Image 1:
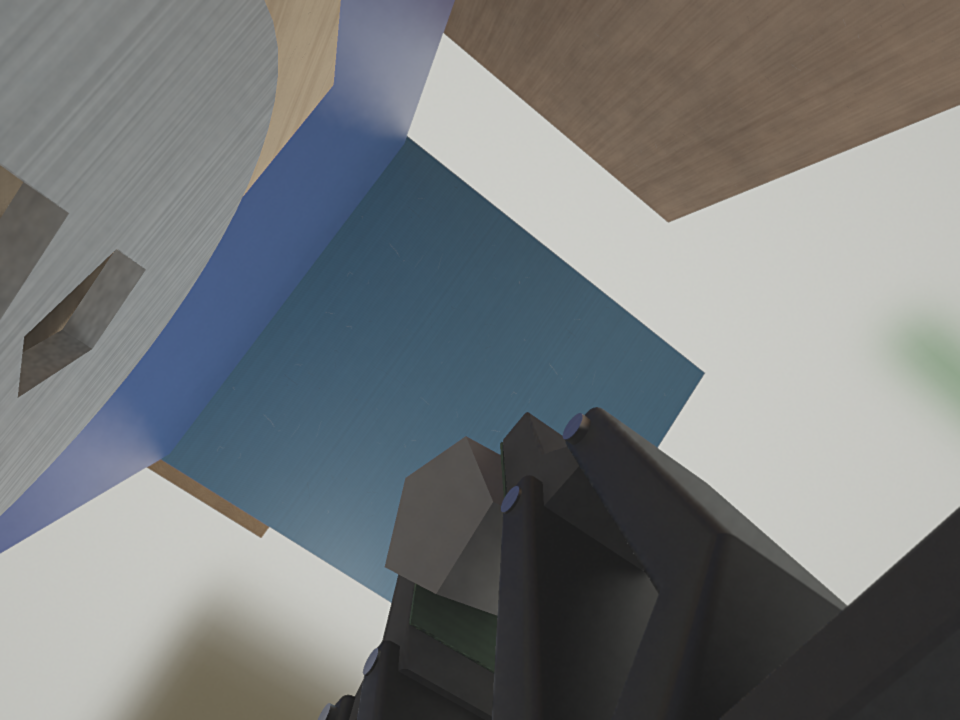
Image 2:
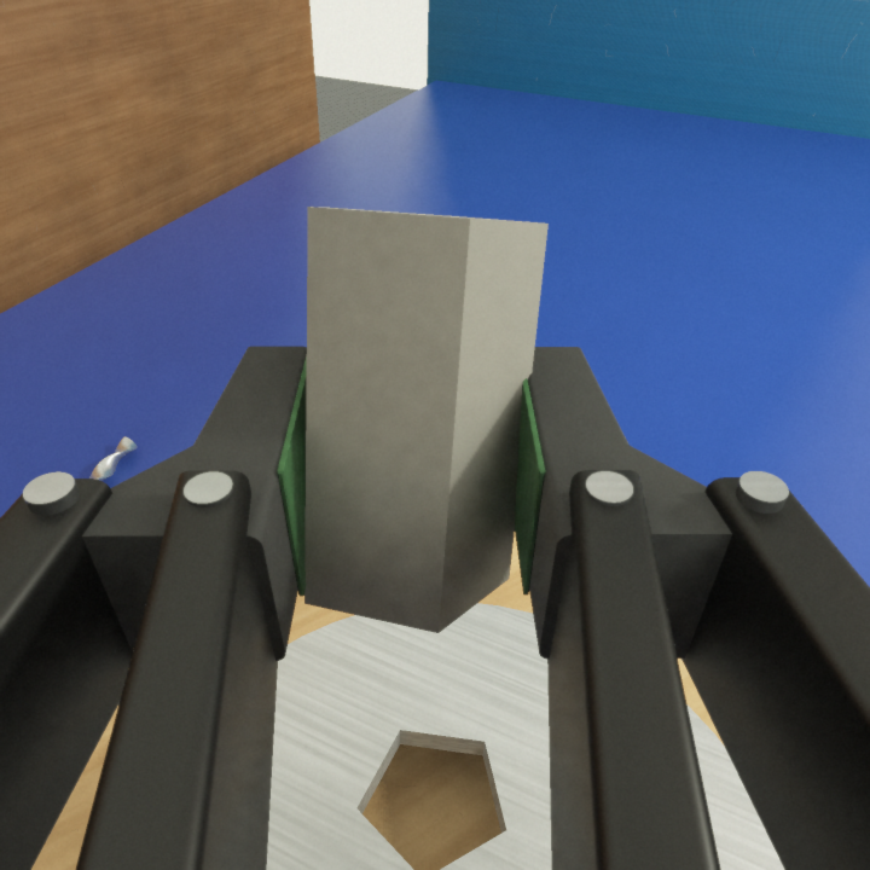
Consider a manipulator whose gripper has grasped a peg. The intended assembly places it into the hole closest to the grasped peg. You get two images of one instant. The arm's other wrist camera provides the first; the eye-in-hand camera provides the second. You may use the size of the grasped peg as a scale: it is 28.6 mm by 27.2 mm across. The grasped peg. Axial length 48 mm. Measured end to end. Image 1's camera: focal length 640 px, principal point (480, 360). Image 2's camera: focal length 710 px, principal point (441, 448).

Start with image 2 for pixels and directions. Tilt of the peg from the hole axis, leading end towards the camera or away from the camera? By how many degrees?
Towards, 21°
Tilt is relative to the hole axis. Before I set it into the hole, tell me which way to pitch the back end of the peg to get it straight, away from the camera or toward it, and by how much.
Toward the camera by 21°
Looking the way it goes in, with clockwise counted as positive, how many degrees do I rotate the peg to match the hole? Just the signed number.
+26
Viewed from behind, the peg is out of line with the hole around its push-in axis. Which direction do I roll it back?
Clockwise
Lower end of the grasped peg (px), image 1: (435, 513)
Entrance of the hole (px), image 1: (82, 319)
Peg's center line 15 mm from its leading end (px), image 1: (493, 539)
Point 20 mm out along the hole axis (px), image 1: (190, 390)
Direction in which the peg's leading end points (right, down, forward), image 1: [-0.72, -0.46, -0.53]
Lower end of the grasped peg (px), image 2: (402, 574)
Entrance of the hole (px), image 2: (434, 794)
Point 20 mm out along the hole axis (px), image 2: (437, 743)
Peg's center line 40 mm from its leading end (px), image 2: (418, 280)
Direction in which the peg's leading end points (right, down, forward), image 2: [-0.07, 0.95, 0.32]
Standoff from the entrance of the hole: 66.7 mm
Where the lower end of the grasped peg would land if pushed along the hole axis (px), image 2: (402, 794)
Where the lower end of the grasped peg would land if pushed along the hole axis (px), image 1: (100, 289)
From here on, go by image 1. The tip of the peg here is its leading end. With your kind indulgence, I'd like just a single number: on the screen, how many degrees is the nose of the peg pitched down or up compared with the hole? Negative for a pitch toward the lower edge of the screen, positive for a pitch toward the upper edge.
-8°
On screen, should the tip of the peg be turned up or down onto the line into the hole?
up
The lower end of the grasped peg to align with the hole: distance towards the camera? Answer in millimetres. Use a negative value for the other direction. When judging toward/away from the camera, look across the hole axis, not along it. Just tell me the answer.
-3.2
